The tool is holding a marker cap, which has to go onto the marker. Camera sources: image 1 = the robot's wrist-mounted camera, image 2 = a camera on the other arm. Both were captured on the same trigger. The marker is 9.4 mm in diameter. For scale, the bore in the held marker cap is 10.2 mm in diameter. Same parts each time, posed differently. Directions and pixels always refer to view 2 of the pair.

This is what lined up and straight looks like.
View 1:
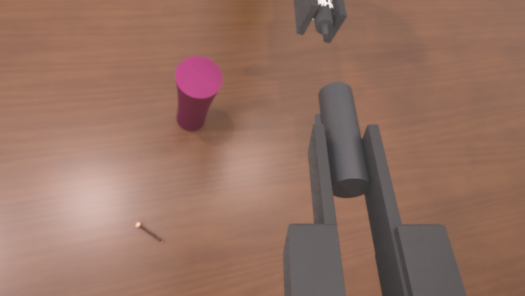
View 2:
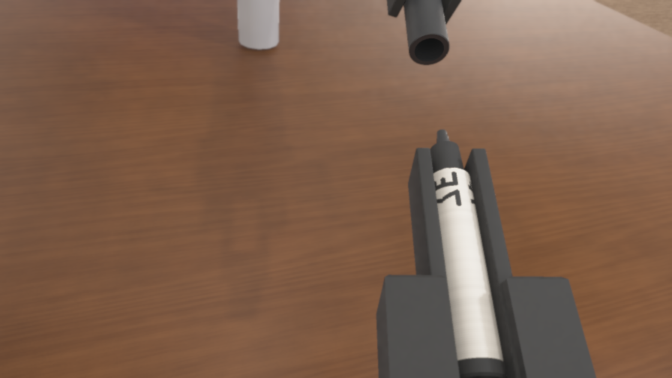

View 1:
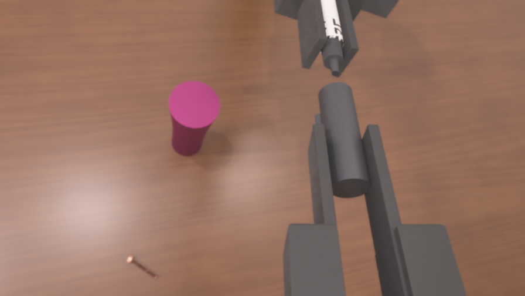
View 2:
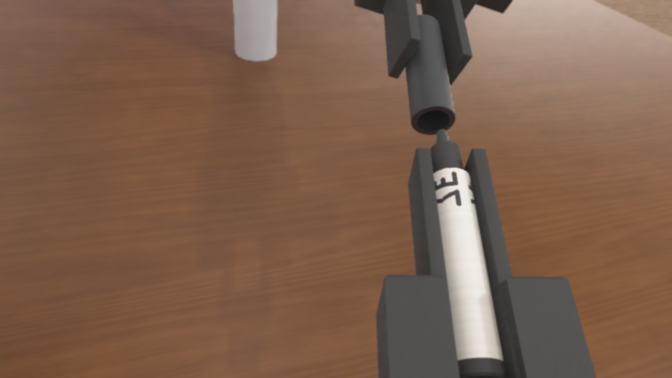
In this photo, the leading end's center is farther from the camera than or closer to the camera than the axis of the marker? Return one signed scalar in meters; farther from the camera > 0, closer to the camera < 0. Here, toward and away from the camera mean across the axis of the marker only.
+0.0035
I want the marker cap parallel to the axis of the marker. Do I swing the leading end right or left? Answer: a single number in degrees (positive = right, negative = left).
0
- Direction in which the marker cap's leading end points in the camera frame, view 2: [-0.01, 0.83, -0.56]

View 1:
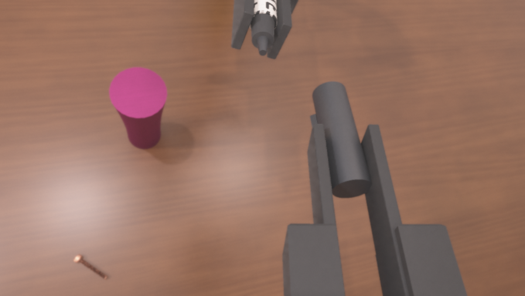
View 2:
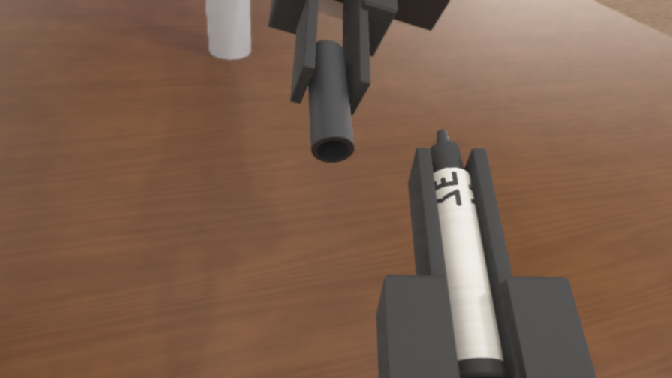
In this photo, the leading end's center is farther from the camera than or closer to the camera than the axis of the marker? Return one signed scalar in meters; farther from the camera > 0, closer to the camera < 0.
+0.0058
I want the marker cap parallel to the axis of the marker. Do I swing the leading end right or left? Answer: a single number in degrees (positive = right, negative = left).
-4
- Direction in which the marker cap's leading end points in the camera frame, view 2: [0.07, 0.84, -0.55]

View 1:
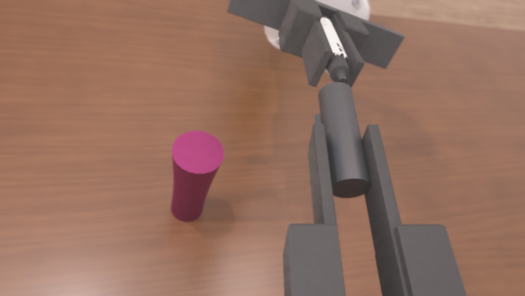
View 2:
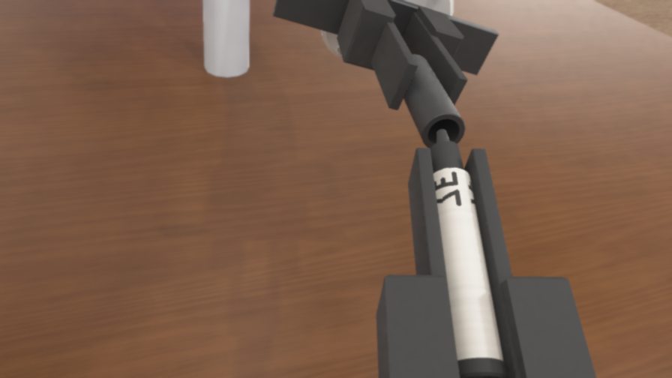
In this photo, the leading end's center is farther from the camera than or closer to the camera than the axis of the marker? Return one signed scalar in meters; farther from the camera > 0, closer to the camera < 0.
+0.0051
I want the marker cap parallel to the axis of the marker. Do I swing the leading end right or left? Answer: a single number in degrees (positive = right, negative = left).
-11
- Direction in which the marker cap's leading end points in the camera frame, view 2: [0.10, 0.62, -0.78]
